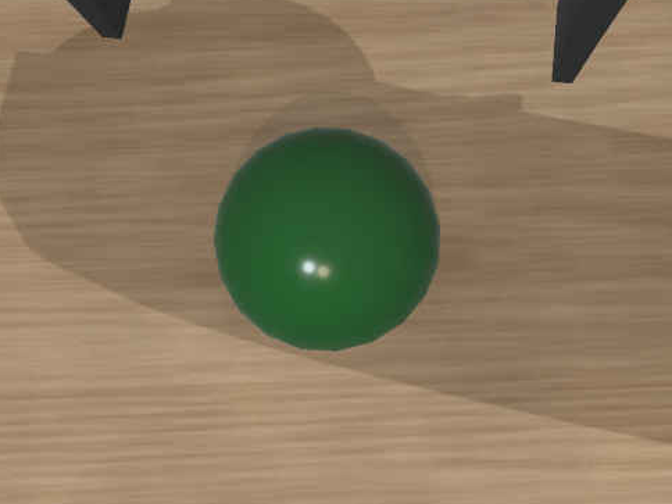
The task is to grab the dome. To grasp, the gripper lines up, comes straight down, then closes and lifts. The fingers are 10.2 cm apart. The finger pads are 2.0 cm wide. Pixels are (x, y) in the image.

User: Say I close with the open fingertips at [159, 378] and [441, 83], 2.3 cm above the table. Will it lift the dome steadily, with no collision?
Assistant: No
